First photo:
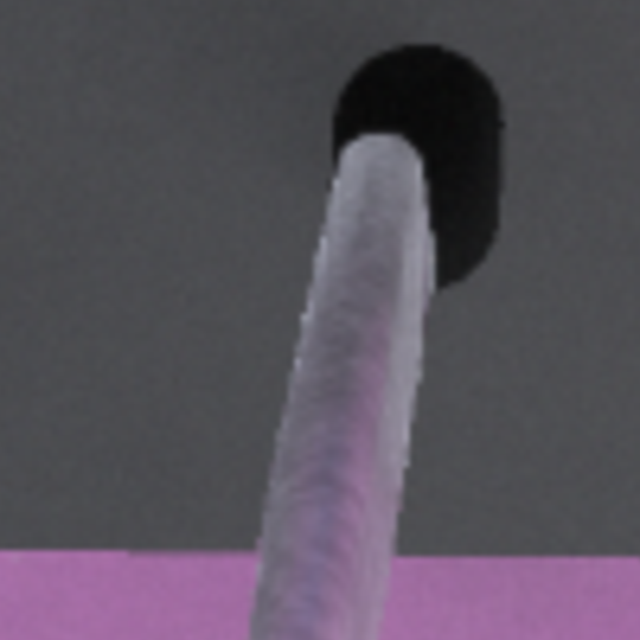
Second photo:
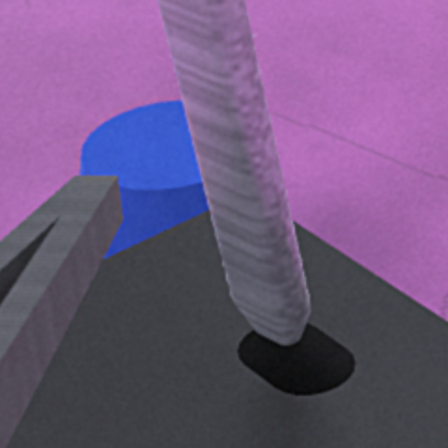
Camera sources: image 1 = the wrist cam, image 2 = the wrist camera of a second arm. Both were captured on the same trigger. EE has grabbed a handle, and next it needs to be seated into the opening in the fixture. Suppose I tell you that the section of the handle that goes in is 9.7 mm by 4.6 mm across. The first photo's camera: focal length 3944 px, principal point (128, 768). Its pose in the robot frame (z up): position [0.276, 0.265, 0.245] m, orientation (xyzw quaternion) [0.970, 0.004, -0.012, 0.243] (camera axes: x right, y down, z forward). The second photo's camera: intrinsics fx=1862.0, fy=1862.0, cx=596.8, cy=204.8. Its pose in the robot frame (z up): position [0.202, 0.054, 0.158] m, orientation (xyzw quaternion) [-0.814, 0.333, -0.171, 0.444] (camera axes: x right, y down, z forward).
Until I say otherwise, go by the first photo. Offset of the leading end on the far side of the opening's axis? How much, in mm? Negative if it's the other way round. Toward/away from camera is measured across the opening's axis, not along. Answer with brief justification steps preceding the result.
The first photo: leading end at (390, 191), opening at (416, 171)
The second photo: leading end at (277, 330), opening at (296, 356)
Let g be the gap along the axis, d the offset away from the first photo's camera, and s the offset to the right in the first photo
s ≈ -1.6 mm
In the first photo it looks 0.9 mm out along the axis: 0.34 g + 0.94 d + 0.01 s = 0.9
In the second photo it looks 3.0 mm out along the axis: 0.8 g - 0.47 d + 0.38 s = 3.0
Solving: g = 4.2 mm, d = -0.5 mm
So: -0.5

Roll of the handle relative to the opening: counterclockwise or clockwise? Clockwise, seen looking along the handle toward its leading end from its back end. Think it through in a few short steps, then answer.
Across its leading end, its midline runs from (365, 194) to (415, 189)
Matched to the opening, that would run from (364, 190) to (415, 192)
So it's rolled about 9° counterclockwise
So: Counterclockwise

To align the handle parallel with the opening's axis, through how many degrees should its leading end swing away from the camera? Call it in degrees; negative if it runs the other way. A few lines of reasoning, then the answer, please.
If it were straight, the handle would be seen about 20° from end-on
It's seen about 22° from end-on
Its back end leans 22 - 20 = 2° away from the camera, so its leading end points towards the camera
So: 2

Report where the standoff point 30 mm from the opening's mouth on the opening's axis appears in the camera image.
(440, 378)

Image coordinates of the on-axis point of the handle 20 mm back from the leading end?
(364, 338)

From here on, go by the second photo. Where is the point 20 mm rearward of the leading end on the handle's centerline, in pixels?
(242, 179)

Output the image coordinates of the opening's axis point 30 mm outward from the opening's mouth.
(263, 113)

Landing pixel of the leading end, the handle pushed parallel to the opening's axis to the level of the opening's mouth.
(282, 362)

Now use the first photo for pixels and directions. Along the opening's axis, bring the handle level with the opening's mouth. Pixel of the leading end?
(387, 165)
